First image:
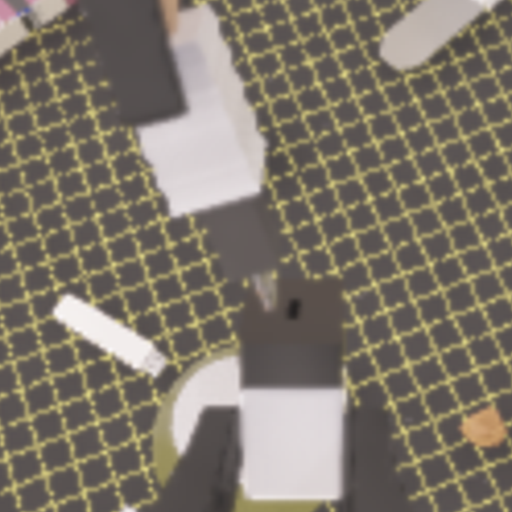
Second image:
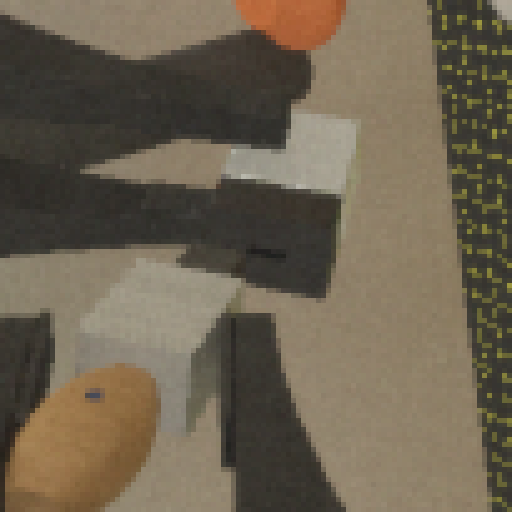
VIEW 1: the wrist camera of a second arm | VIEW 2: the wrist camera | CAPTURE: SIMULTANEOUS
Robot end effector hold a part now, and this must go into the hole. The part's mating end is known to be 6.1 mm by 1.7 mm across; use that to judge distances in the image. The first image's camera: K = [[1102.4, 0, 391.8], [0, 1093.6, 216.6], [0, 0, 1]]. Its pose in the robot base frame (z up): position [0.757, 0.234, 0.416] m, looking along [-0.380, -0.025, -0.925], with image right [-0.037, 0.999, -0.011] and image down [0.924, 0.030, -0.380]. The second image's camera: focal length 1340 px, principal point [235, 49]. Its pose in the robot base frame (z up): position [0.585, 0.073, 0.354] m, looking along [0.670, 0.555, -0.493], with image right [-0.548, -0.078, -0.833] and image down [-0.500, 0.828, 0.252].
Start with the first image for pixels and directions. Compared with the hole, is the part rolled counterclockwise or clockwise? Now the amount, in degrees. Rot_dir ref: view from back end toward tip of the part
Unclear from this view: probably between 11 deg clockwise and 20 deg counterclockwise. I'd look again from closer, or from another side.
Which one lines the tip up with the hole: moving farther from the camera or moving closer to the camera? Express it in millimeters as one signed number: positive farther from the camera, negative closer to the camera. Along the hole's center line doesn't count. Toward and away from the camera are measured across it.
+5
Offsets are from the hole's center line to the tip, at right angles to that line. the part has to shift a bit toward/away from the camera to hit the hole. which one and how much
away, 5 mm
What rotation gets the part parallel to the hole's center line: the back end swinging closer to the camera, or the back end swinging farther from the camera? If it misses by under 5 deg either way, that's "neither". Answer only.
neither
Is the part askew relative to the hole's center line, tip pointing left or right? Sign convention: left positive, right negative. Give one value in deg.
-18
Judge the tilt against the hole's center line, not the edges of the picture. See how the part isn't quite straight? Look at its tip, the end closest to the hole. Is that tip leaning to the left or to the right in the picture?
Right
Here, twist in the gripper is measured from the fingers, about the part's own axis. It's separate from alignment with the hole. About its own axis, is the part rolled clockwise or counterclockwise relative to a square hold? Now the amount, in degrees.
Can't tell exactly from this view: probably between 29 deg clockwise and 2 deg counterclockwise. I'd look again from closer, or from another side.
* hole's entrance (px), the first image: [293, 309]
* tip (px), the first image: [271, 299]
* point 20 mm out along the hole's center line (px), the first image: [291, 189]
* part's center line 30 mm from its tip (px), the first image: [196, 121]
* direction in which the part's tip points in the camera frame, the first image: [0.28, 0.84, 0.47]
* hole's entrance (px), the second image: [267, 253]
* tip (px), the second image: [230, 252]
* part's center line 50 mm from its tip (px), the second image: [109, 411]
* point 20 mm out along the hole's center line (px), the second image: [236, 342]
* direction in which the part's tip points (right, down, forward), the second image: [0.28, -0.24, 0.93]
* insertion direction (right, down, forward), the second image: [0.24, -0.52, 0.82]
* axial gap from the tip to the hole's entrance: 4 mm
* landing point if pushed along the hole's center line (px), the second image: [237, 234]
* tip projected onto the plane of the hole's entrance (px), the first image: [272, 325]
